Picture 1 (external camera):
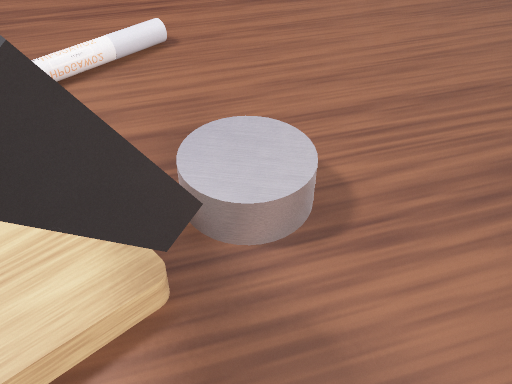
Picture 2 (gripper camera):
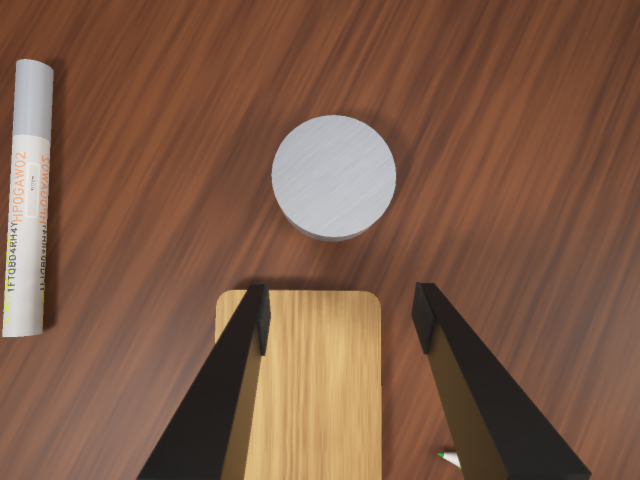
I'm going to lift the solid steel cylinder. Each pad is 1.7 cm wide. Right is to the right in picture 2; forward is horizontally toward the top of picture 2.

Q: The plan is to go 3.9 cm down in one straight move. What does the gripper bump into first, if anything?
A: The cutting board
